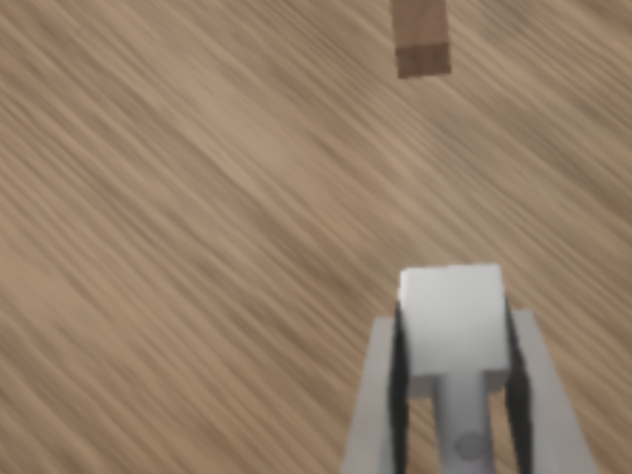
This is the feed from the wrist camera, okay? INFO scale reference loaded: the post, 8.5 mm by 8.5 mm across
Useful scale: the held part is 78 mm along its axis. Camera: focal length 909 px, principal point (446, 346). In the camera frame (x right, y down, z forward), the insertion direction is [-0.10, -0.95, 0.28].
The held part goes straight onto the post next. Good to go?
Not yet. Roll the held part 4 degrees counterclockwise, as seen from its tail end. Then guide it straight on.
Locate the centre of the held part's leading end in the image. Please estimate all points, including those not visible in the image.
(447, 282)
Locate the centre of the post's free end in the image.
(423, 61)
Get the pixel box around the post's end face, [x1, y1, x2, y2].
[395, 42, 450, 78]
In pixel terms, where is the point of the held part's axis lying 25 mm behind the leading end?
(464, 455)
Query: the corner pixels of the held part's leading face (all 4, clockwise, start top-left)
(400, 268), (501, 261), (490, 296), (399, 302)
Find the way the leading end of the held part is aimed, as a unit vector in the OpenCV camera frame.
[-0.09, -0.96, 0.28]
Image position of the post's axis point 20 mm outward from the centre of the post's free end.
(436, 177)
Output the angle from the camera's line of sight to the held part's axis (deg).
70 degrees
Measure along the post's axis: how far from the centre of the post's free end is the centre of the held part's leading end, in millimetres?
37.1 mm
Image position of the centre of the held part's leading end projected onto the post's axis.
(448, 283)
